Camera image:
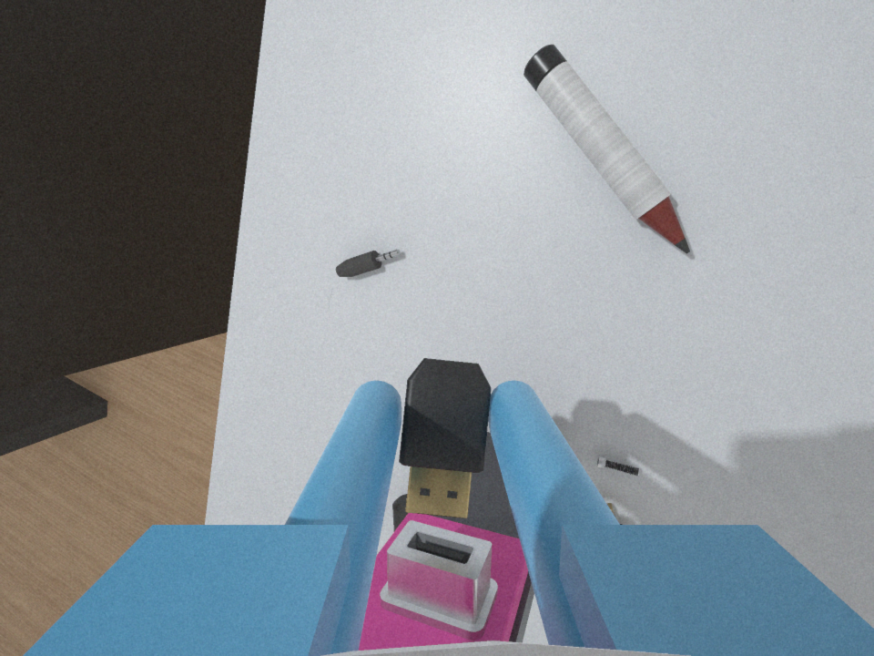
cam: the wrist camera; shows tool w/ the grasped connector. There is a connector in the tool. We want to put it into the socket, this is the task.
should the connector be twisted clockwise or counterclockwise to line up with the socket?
clockwise

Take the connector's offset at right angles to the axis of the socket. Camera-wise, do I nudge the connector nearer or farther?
nearer

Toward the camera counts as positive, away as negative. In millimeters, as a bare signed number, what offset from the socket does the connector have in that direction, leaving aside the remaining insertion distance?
-2.5

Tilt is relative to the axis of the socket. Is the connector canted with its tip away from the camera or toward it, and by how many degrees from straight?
Tip toward the camera, 17°

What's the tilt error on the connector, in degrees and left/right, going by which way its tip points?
5° left

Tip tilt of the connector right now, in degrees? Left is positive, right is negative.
+5°

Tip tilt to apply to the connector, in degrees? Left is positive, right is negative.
-5°

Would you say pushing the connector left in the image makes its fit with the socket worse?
Yes
